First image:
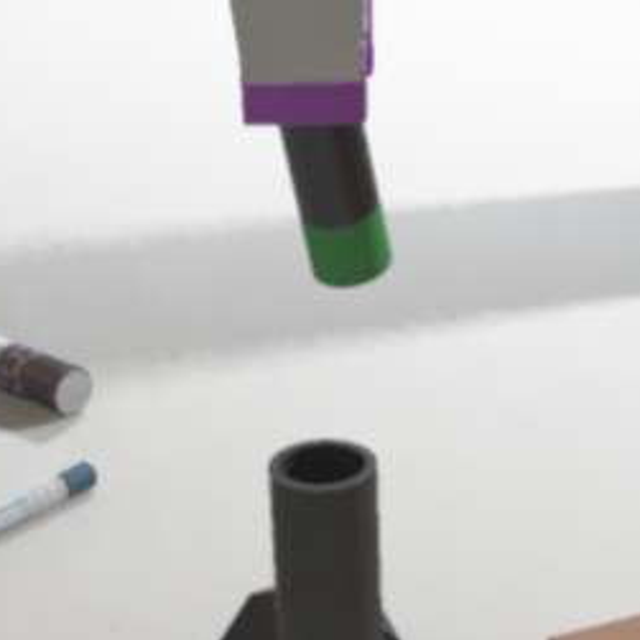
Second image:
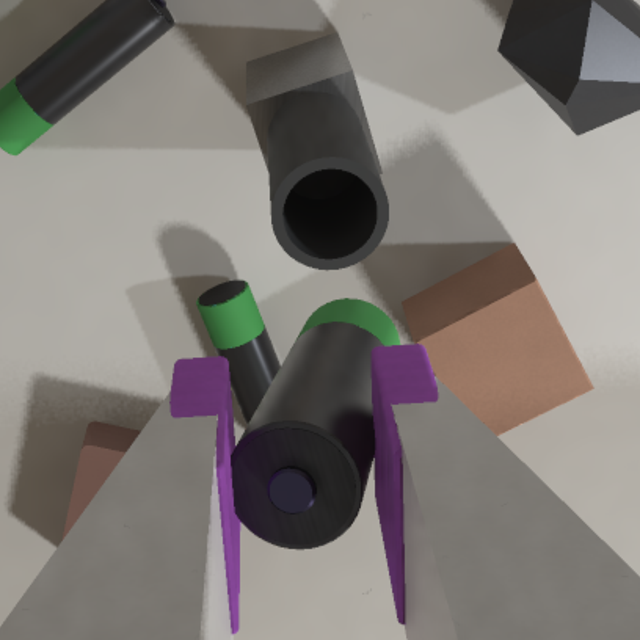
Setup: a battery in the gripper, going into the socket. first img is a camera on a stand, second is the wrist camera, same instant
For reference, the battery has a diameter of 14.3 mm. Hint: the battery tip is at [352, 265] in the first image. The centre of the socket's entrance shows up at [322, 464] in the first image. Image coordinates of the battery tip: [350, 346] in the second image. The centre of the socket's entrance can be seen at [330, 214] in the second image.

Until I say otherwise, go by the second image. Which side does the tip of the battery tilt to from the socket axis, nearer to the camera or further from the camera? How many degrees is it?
10° further
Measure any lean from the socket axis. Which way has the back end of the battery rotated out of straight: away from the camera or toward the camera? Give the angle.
Toward the camera, 10°
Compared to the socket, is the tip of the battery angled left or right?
Right.
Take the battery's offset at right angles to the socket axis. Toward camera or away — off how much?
6.7 mm away from the camera.
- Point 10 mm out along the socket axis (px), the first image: [320, 415]
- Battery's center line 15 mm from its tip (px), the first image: [336, 193]
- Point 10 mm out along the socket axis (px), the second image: [333, 234]
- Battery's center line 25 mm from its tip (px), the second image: [326, 405]
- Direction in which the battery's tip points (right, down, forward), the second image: [0.21, -0.28, 0.94]
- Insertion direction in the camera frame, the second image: [0.01, -0.41, 0.91]
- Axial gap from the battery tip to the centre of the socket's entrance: 39.1 mm
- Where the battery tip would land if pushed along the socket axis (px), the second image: [332, 252]
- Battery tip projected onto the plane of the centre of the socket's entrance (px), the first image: [359, 463]
